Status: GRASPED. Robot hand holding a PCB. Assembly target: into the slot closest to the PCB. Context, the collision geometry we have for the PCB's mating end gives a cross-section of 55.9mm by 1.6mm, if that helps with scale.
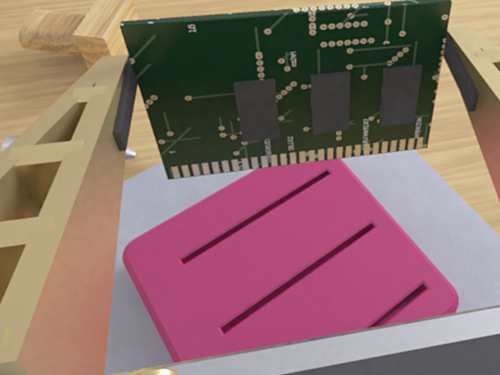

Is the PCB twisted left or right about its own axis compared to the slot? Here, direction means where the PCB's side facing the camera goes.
Left
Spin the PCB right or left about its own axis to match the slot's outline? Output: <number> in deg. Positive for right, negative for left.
+27
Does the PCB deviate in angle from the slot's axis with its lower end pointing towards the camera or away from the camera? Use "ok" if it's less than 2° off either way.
Towards
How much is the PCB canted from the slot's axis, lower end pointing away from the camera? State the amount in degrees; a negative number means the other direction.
-7
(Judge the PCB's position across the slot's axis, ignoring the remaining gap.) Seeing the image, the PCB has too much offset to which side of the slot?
The right
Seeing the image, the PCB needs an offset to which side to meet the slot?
The left
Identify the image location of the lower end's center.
[302, 161]
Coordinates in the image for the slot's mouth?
[303, 273]
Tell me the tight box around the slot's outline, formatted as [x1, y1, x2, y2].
[221, 222, 374, 332]
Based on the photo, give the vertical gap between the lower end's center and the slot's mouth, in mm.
66.9 mm
